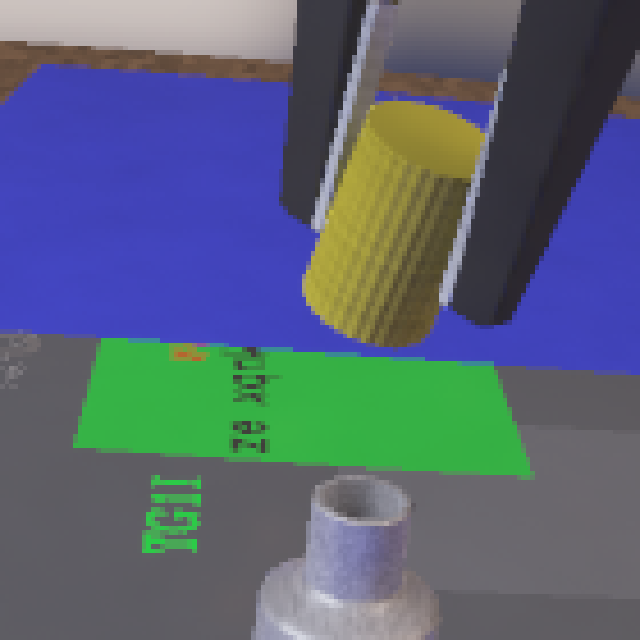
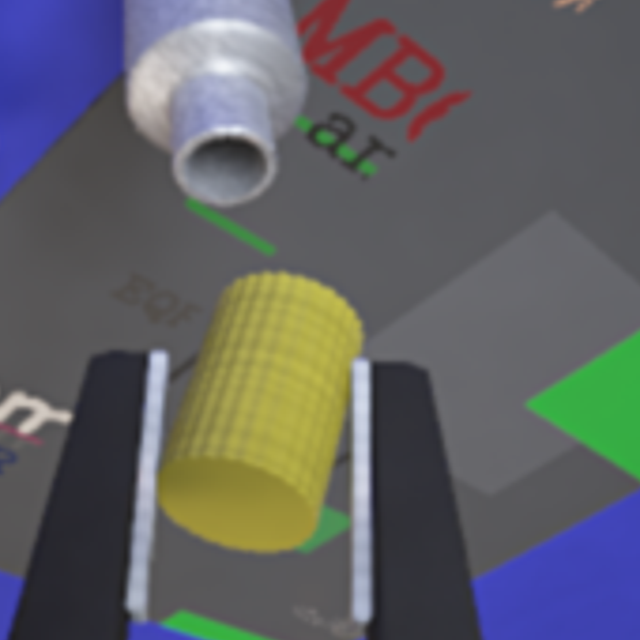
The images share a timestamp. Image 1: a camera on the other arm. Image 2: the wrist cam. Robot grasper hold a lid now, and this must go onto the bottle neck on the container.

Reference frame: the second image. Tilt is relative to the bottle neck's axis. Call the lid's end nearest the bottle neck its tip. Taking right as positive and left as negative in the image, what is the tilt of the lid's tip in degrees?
19°
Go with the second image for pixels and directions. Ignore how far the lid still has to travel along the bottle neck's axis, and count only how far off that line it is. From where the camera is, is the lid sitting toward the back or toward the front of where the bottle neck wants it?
back
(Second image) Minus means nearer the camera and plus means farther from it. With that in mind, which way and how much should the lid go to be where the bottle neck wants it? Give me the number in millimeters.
-3 mm
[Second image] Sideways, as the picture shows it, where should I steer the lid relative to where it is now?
Further left
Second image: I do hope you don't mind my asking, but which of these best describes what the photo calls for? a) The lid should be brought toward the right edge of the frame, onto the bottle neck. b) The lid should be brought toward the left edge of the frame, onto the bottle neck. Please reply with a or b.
b
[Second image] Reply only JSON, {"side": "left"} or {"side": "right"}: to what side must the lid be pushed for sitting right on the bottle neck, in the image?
{"side": "left"}
